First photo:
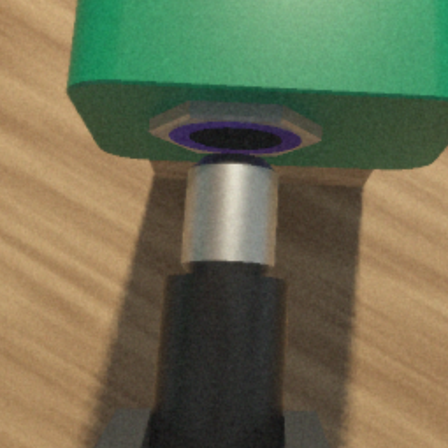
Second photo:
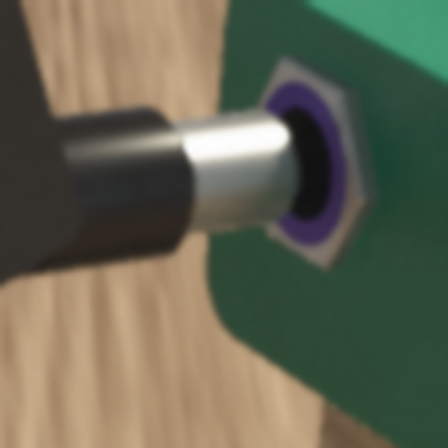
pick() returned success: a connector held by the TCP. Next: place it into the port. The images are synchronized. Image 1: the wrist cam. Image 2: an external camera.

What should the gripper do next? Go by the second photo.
It's lined up and straight, so push it straight in.
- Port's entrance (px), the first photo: x=235, y=138
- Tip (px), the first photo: x=234, y=160
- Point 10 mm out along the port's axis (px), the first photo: x=230, y=222
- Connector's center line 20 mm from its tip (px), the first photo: x=223, y=335
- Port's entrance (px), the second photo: x=301, y=164
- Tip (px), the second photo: x=278, y=165
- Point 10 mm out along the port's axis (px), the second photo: x=213, y=176
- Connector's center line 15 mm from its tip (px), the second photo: x=143, y=183
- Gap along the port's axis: 0.27 cm
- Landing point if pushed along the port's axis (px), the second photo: x=301, y=162
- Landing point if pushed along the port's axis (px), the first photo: x=235, y=138
